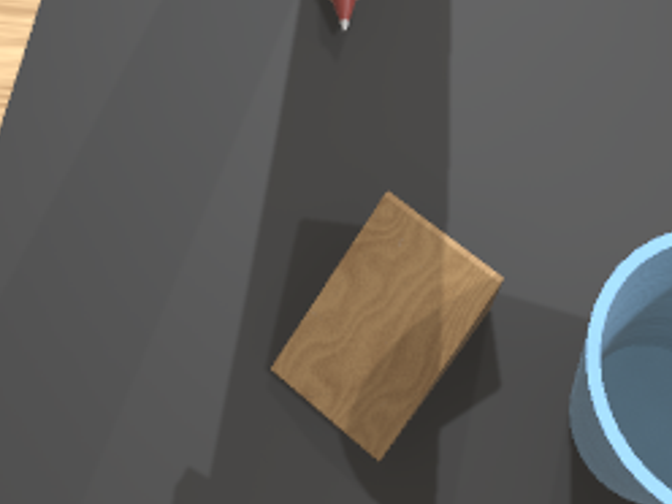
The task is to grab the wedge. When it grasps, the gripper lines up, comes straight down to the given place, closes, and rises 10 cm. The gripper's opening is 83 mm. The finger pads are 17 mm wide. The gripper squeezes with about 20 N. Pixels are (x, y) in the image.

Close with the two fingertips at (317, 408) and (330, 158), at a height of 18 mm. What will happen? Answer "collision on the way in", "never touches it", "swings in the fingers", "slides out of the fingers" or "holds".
slides out of the fingers
